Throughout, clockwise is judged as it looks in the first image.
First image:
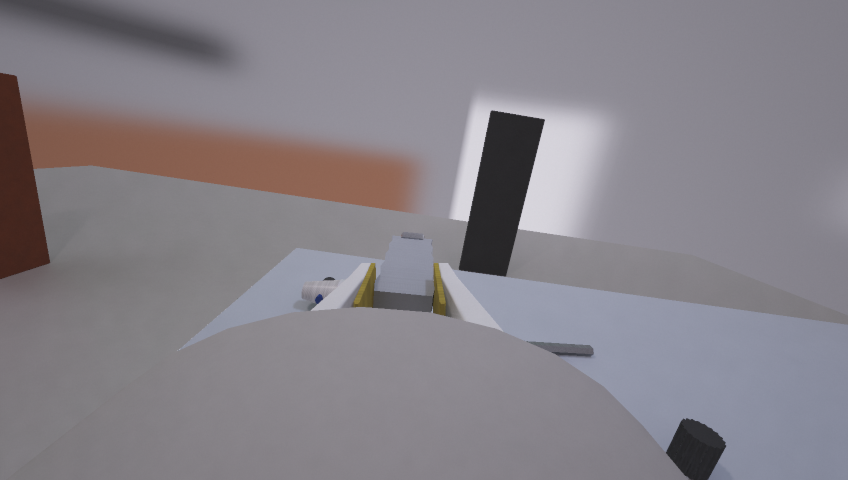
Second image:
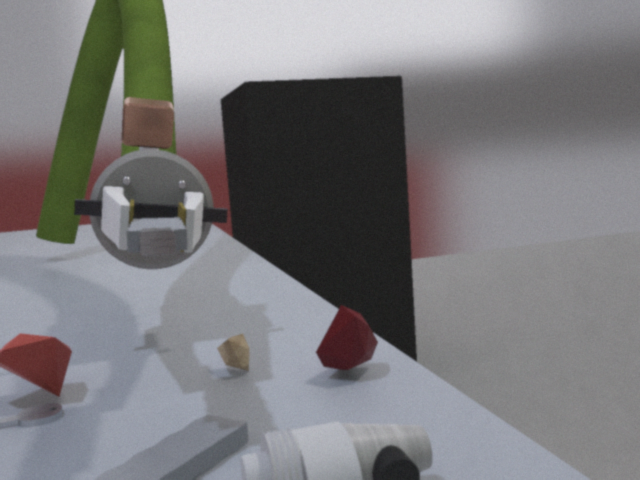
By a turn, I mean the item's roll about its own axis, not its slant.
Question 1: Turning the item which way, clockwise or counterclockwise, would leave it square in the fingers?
Counterclockwise
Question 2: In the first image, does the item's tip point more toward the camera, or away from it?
Away
